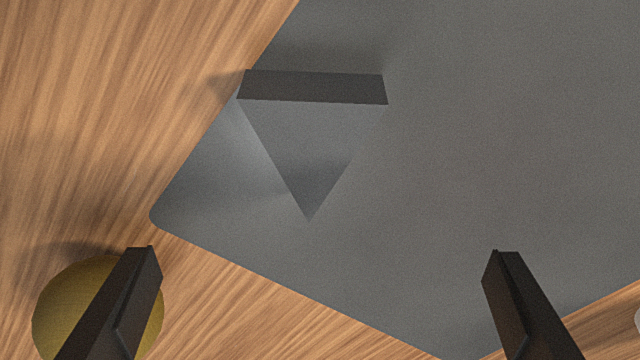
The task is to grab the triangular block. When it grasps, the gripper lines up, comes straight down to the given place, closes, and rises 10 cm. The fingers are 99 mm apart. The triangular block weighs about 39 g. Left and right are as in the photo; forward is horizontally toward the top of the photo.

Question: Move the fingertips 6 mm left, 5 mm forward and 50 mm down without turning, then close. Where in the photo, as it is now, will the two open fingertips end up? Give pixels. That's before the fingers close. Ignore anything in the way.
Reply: [178, 151] and [436, 154]

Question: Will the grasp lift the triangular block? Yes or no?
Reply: No
